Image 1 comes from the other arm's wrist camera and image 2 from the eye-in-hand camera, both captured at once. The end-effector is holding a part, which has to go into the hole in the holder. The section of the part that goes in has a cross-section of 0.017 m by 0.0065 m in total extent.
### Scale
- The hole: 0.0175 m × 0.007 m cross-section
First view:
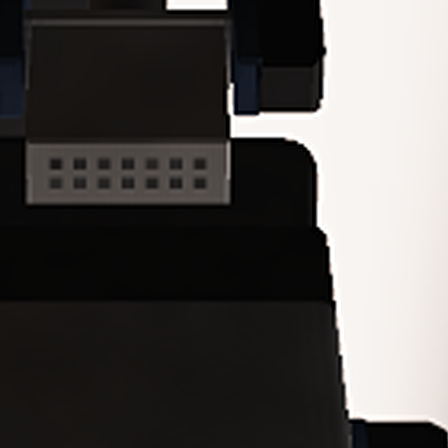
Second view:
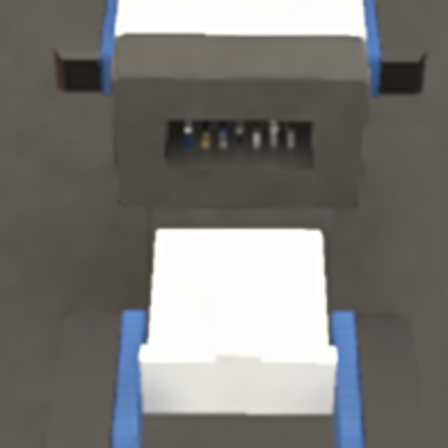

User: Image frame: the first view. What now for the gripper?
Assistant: It's lined up and straight, so slide it straight in.
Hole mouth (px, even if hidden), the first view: (128, 323)
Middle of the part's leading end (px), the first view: (128, 173)
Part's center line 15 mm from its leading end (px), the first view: (128, 76)
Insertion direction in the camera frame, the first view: [0.00, 0.67, -0.74]
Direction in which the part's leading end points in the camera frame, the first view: [0.00, 0.67, -0.74]
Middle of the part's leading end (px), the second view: (239, 253)
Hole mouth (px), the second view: (239, 145)
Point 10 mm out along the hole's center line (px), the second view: (239, 197)
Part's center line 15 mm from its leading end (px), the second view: (238, 349)
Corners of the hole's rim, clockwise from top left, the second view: (163, 119), (316, 120), (313, 170), (165, 169)
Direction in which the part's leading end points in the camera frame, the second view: [0.00, -0.67, 0.74]
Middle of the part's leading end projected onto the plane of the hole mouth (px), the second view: (239, 145)
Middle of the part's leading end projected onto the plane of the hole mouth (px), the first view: (128, 323)
